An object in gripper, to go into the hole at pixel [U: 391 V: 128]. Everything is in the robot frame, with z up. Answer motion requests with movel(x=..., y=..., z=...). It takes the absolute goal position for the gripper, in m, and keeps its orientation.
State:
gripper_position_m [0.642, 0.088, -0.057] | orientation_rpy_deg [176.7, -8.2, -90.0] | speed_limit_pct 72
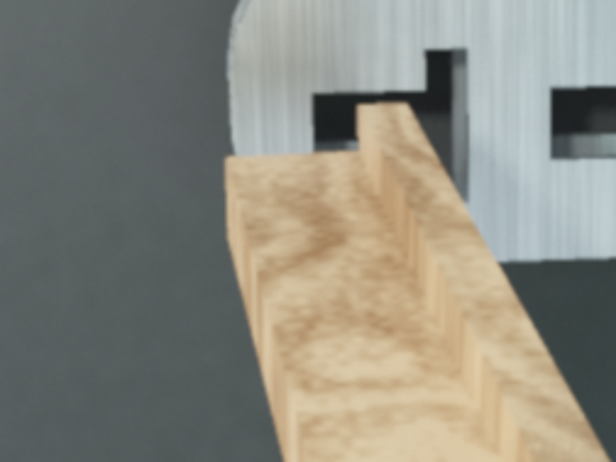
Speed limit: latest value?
72%

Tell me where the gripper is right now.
[0.642, 0.088, -0.057]

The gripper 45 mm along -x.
movel(x=0.597, y=0.088, z=-0.057)
